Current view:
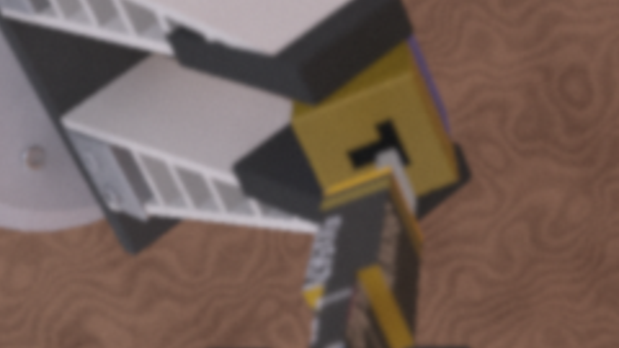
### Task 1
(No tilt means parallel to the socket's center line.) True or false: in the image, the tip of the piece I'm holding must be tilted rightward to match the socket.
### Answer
False
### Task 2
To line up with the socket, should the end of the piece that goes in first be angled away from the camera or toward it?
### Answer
toward
